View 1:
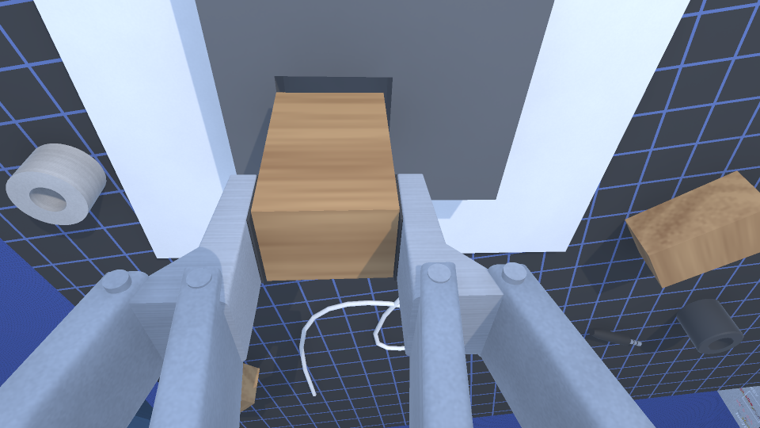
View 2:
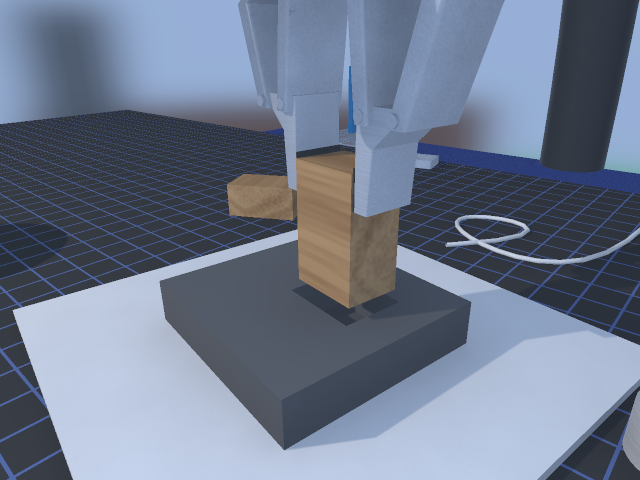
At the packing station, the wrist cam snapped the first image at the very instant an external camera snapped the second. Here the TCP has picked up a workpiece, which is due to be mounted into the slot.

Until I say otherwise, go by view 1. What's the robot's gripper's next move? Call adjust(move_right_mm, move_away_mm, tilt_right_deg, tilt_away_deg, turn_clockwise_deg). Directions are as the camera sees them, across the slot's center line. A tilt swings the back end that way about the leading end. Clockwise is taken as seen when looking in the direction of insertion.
adjust(1.1, -0.1, -1, -1, 0)

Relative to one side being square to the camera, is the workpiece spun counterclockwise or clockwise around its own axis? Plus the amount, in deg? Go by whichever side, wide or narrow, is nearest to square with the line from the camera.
4 degrees counterclockwise
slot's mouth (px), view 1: (335, 117)
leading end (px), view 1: (331, 127)
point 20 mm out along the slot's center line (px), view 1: (334, 150)
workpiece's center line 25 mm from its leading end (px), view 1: (330, 173)
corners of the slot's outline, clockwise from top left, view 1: (274, 76), (392, 77), (388, 152), (284, 153)
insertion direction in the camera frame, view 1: [-0.06, -0.69, 0.72]
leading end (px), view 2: (345, 284)
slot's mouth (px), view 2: (343, 295)
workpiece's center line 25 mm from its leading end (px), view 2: (346, 230)
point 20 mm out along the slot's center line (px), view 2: (344, 254)
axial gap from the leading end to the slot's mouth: 6.3 mm
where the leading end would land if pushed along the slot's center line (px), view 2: (345, 296)
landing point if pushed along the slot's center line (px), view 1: (332, 117)

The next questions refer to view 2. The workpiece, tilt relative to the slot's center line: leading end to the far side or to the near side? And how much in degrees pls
1 degree to the near side

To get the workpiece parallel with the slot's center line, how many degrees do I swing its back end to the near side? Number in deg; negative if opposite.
1
